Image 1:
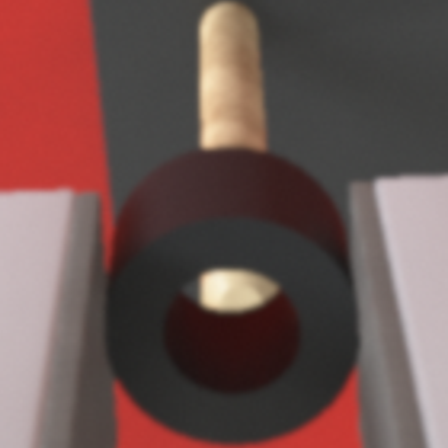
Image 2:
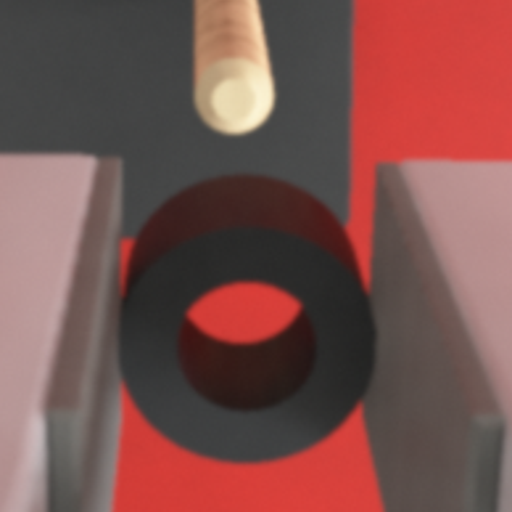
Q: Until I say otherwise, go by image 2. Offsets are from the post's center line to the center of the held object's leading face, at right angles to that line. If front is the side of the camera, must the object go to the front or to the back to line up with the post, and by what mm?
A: To the front, 12 mm.
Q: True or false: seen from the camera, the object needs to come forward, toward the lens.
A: True
